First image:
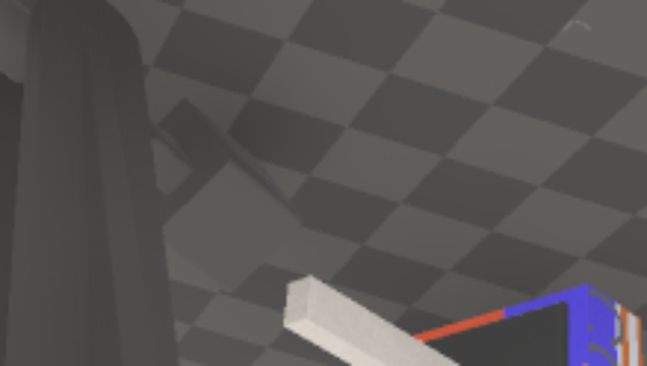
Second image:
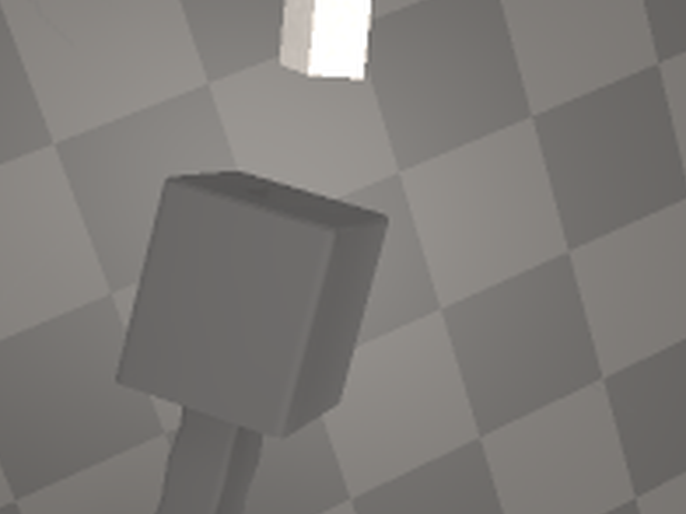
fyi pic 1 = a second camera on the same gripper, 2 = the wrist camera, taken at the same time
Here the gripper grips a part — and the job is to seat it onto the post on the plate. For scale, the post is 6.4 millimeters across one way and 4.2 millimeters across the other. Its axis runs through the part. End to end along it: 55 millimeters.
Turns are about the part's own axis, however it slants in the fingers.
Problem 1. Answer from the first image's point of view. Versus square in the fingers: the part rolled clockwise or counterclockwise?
Counterclockwise

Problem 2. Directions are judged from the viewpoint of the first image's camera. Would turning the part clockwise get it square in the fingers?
Yes
